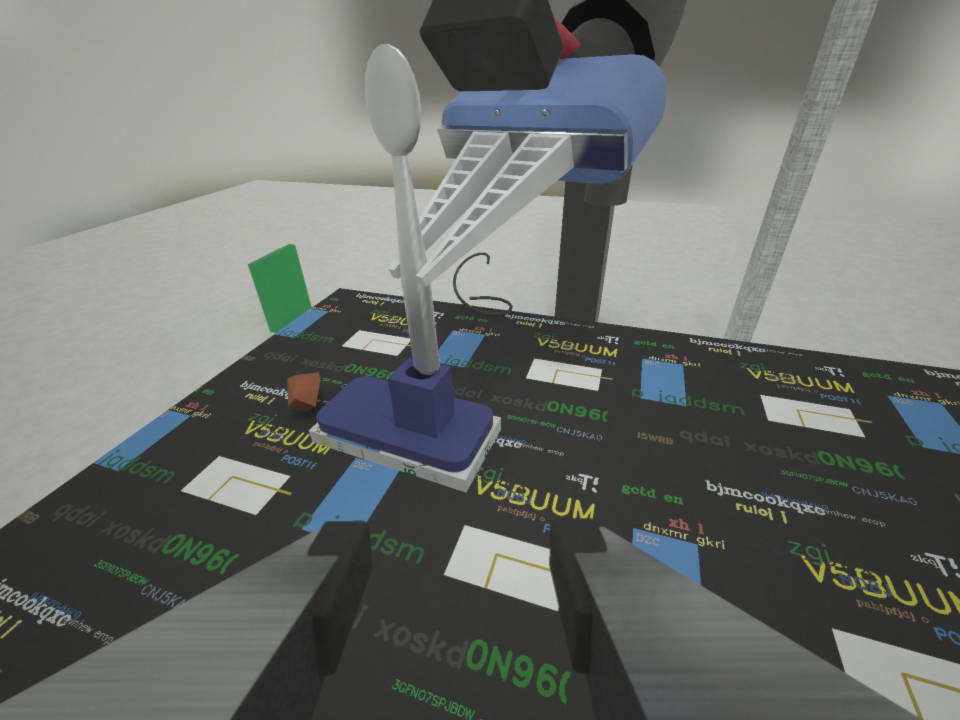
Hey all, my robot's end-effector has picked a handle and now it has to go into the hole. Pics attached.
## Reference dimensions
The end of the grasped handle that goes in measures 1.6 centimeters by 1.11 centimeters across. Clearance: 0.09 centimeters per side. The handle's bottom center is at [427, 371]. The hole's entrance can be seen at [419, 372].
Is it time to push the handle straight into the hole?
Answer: No. Twist the handle 2° counterclockwise, as seen from its upper end. Shift the handle 4.7 mm left. Then guide it straight in.
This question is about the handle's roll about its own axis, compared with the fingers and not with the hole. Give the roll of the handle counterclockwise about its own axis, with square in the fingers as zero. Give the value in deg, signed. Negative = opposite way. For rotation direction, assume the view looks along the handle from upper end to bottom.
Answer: 10
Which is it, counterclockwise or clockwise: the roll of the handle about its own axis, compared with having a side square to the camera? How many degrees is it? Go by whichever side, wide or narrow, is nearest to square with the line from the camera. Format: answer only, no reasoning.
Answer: 35° clockwise
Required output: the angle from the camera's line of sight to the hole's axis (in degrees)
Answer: 55
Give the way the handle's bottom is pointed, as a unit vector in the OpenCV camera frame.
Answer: [0.04, 0.84, 0.55]
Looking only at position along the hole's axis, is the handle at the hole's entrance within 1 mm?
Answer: yes
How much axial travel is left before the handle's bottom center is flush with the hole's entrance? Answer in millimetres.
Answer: 0.2 mm
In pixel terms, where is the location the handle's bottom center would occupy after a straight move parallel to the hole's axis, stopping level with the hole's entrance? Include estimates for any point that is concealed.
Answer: [427, 371]
